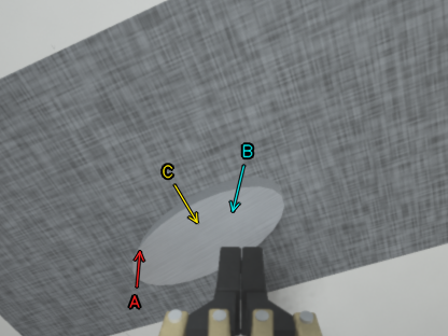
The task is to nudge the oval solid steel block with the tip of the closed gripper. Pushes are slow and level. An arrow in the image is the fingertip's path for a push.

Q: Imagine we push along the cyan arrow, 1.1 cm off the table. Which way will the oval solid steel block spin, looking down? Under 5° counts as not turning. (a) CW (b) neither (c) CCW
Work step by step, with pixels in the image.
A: The push goes from (243, 165) to (232, 211).
In the image, it goes mostly down.
The center of mass is at (204, 234).
The push's line passes right of the center of mass.
Pushing down, right of the center of mass, turns it clockwise.
Answer: a
